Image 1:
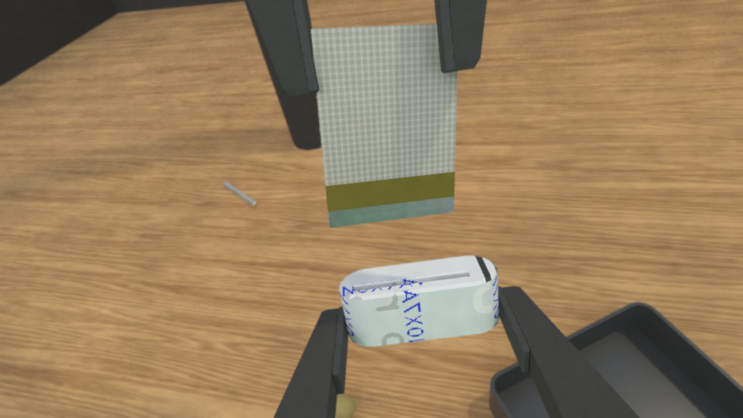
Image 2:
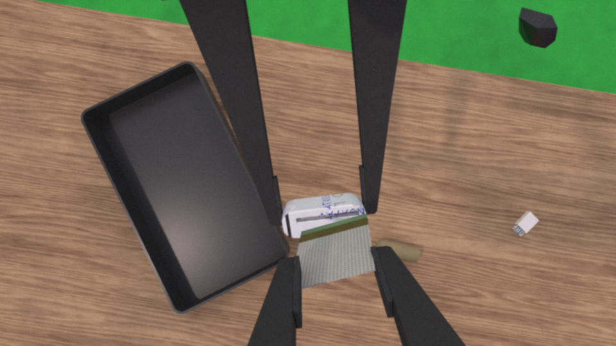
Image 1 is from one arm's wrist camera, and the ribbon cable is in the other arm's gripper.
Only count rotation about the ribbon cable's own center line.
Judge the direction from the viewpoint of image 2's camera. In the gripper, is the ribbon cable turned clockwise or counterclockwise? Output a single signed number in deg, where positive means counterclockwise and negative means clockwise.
12.3
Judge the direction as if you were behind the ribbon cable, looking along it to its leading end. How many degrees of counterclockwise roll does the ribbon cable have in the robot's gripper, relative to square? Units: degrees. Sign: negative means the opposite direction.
12.3
